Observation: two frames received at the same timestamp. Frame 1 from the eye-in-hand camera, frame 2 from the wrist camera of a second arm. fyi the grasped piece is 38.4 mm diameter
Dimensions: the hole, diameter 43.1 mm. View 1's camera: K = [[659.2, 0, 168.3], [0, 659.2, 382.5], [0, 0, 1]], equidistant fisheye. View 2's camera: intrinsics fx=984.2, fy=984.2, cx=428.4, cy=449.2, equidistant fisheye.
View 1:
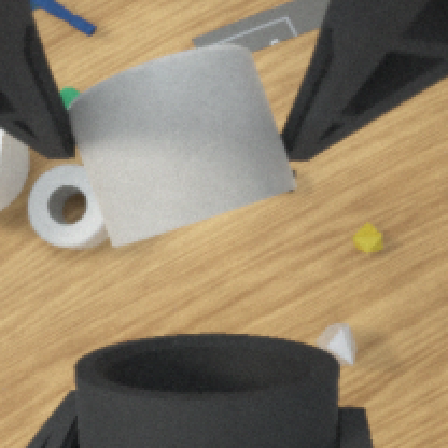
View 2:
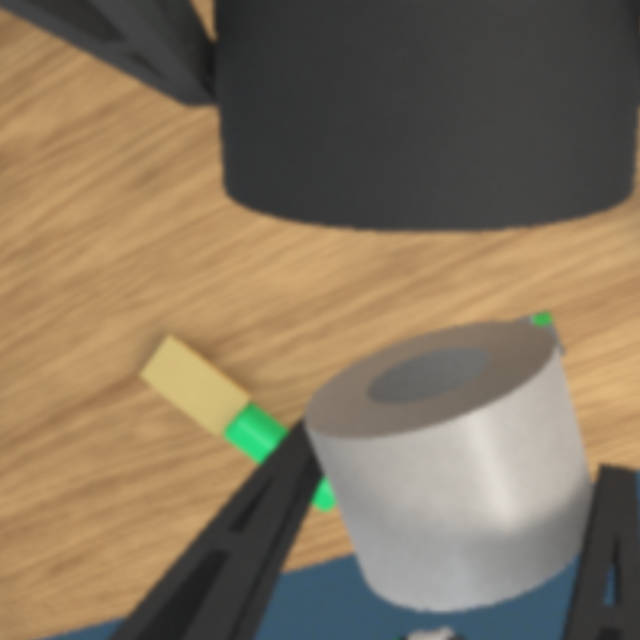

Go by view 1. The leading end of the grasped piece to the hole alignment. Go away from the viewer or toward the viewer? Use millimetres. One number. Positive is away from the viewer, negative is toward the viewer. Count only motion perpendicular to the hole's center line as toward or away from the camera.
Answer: 0
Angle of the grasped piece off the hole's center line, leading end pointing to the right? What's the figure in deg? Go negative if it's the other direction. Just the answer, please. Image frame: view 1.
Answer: 17
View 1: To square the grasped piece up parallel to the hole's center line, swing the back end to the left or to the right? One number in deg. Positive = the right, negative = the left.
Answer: 17
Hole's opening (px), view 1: (206, 360)
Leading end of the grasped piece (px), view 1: (204, 215)
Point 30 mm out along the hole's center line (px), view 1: (204, 214)
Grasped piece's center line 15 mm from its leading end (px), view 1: (180, 144)
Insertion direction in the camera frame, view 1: [0.03, 0.96, 0.28]
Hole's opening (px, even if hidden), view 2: (428, 173)
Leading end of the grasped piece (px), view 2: (427, 374)
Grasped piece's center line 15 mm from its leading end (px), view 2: (456, 462)
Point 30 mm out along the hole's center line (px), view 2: (428, 374)
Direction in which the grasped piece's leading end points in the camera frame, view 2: [-0.29, -0.86, -0.41]
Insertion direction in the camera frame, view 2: [0.00, -0.87, -0.50]
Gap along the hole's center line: 30 mm
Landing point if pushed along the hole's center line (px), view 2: (427, 174)
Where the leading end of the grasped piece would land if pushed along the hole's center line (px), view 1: (206, 360)
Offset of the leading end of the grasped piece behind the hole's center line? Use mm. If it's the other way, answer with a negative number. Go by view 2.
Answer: 0
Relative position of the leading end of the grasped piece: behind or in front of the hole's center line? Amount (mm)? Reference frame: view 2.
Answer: 0 mm
